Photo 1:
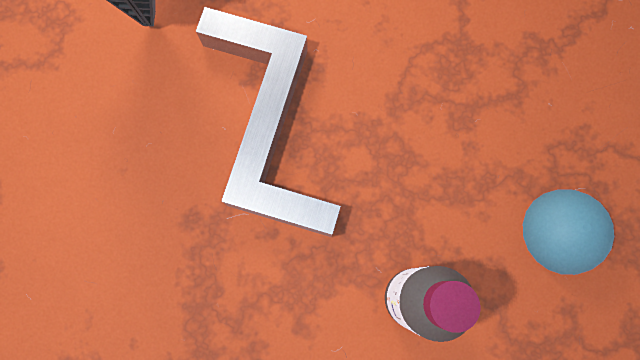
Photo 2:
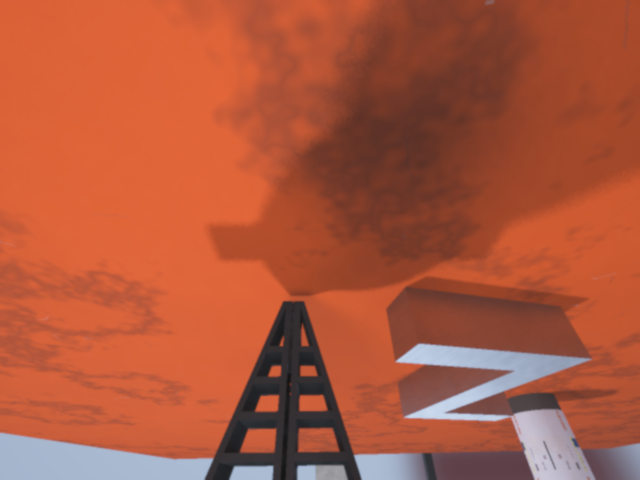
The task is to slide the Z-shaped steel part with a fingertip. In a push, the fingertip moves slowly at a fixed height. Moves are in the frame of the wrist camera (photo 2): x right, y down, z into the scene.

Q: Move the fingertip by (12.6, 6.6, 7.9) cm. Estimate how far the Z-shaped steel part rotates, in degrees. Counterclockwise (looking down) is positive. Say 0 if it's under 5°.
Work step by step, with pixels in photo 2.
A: The push goes from (294, 308) to (475, 373).
In photo 2, it goes mostly right.
The center of mass is at (464, 374). Projected to the push's height, it's at (462, 367).
The push's line passes through the center of mass.
Pushing right, through the center of mass, slides it with almost no turn.
Answer: 0
